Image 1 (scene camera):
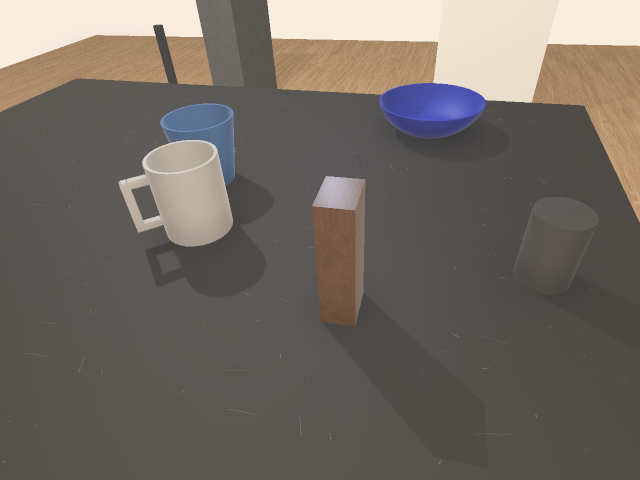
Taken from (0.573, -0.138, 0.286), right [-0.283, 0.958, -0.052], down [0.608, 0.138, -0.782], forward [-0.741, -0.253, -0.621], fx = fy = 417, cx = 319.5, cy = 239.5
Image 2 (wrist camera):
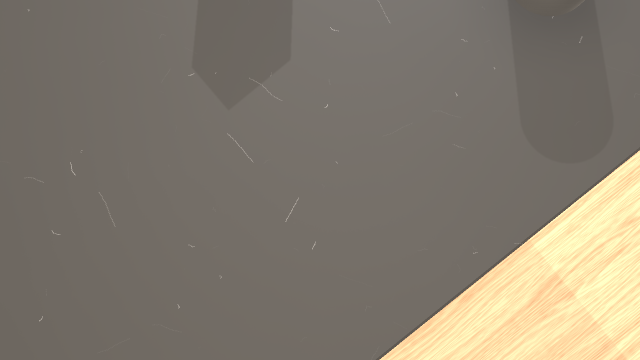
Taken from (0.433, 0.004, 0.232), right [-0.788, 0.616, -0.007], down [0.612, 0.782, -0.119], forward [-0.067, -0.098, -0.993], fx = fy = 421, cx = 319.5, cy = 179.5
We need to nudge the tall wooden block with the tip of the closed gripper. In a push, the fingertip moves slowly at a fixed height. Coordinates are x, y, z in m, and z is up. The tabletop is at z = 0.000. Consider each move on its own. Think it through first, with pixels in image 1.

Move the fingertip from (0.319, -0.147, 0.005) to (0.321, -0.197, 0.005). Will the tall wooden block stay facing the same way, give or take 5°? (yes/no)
Center of mass: (341, 255)
Path: (409, 313) to (353, 304)
The line of the push goes through the center of mass.
That leaves almost no lever to turn it.
Answer: yes

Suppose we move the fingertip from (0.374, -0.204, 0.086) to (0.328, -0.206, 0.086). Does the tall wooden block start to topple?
Center of mass: (341, 255)
Path: (325, 277) to (339, 237)
The push is 0.086 m up, and the edge of the base is 0.021 m past the center of mass.
Tipping takes table friction over about 0.2, and most tables have more.
Answer: Yes

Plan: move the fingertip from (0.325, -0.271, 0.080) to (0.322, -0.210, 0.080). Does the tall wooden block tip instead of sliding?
Center of mass: (341, 255)
Path: (264, 230) to (336, 238)
The push is 0.080 m up, and the edge of the base is 0.016 m past the center of mass.
Tipping takes table friction over about 0.2, and most tables have more.
Answer: Yes.
